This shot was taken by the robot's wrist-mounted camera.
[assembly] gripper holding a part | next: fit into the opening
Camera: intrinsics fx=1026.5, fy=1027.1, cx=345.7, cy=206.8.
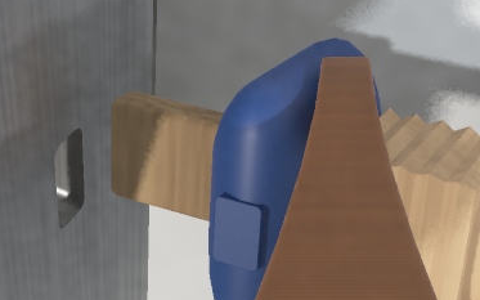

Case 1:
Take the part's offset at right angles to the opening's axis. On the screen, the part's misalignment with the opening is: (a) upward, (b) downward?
(a) upward

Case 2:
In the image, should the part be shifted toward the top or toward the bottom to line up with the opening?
Toward the bottom

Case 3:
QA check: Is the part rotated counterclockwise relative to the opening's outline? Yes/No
No

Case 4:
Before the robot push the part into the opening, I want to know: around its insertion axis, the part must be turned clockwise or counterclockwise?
Counterclockwise

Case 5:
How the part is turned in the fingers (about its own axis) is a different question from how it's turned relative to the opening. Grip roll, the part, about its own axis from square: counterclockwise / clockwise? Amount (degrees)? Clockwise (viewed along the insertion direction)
Clockwise, 16°

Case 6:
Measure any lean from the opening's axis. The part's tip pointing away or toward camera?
away

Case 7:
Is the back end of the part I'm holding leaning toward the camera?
Yes.

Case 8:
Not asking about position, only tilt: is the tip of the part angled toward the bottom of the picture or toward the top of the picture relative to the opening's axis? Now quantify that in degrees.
Down, 6°

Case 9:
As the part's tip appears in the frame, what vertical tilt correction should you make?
Tip tilted up

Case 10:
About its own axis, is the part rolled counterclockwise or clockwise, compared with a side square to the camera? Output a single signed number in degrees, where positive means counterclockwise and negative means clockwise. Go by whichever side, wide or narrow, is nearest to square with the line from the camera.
27

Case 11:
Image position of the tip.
(121, 142)

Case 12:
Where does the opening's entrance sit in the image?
(70, 179)

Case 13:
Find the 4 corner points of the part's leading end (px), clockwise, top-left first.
(111, 101), (132, 90), (131, 181), (110, 194)

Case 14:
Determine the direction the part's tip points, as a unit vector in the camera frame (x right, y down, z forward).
[-0.93, -0.25, 0.29]

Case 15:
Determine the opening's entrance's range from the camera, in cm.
16.2 cm

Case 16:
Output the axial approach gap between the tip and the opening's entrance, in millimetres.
5.6 mm

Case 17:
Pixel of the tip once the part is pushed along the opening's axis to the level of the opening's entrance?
(89, 130)
